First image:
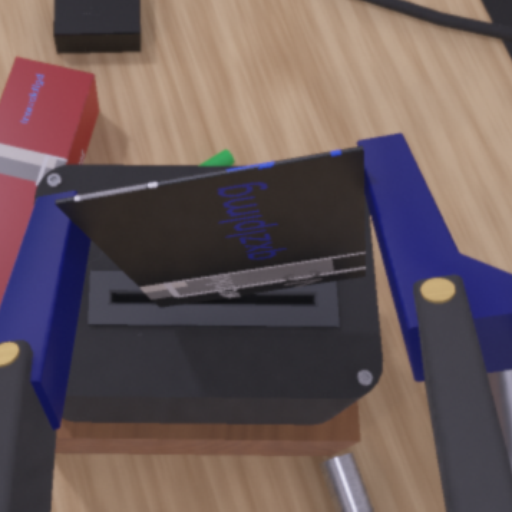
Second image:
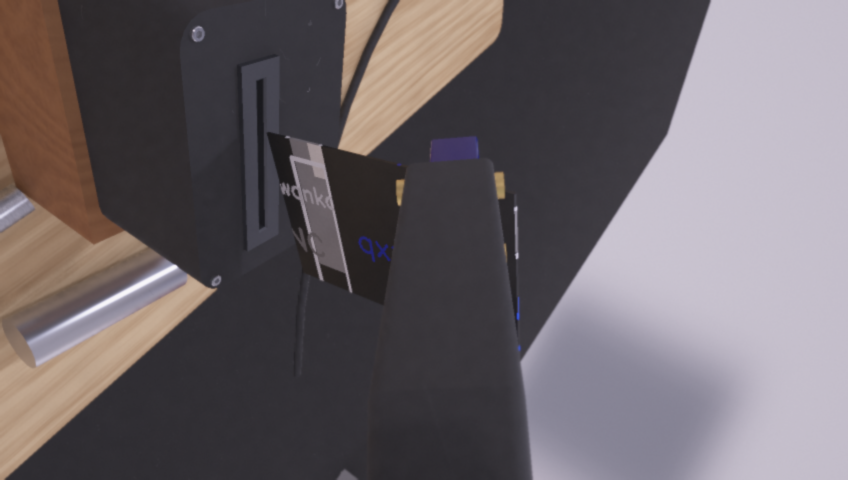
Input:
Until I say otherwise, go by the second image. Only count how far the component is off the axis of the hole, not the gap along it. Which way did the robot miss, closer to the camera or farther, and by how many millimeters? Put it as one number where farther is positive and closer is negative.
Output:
+6.8 mm
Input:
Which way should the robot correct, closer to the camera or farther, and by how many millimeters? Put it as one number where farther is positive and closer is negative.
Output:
-6.8 mm
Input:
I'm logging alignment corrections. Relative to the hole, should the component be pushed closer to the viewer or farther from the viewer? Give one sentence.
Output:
It should be pushed closer to the viewer.
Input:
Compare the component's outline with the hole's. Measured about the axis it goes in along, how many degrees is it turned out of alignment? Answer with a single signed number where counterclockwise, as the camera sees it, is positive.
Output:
+6.2 degrees
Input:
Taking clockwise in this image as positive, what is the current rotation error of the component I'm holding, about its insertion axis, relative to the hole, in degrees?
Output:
-6.2°
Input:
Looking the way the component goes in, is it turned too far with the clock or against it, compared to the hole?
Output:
Against it
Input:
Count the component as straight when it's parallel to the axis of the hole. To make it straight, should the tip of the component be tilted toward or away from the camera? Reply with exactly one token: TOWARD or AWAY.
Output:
TOWARD
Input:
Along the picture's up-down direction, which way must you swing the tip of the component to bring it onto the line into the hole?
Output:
Upward
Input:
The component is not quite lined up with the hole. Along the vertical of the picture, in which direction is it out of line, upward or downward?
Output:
Downward
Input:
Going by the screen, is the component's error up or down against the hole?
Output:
The error is down on the screen.
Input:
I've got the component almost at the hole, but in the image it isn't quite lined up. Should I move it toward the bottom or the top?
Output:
top
